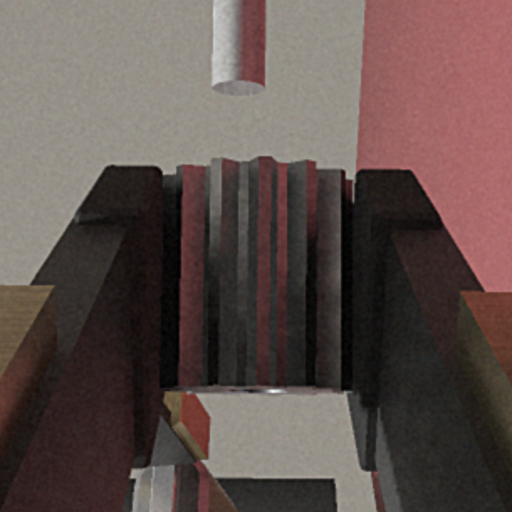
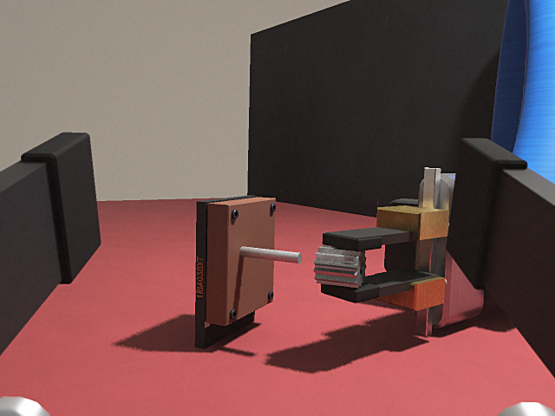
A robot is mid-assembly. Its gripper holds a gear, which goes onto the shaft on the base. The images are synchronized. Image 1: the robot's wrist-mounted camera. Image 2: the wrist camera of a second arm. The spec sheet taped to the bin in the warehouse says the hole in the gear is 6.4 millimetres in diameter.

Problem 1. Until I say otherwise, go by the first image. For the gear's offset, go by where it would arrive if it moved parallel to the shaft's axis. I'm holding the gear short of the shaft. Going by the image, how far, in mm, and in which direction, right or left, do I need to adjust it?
2 mm, left
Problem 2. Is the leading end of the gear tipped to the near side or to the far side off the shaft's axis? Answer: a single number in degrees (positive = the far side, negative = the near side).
3
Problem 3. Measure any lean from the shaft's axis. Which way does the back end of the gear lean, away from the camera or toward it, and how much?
Toward the camera, 3 degrees.
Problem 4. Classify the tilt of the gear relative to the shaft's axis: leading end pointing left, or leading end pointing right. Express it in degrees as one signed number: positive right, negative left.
0
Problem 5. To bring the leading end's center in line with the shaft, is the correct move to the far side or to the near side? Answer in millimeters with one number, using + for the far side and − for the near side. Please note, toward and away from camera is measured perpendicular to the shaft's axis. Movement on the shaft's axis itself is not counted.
2
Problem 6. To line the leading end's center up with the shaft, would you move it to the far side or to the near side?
far side
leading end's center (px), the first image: [258, 181]
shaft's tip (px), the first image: [238, 88]
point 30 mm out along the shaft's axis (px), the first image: [234, 360]
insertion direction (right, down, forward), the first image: [0.01, -1.00, 0.08]
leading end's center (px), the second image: [319, 264]
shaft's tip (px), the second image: [299, 258]
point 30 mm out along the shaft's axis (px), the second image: [353, 264]
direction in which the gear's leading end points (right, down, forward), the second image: [-0.92, -0.07, 0.39]
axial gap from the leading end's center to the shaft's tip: 11 mm
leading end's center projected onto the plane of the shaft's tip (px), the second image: [301, 261]
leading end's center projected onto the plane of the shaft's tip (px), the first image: [259, 83]
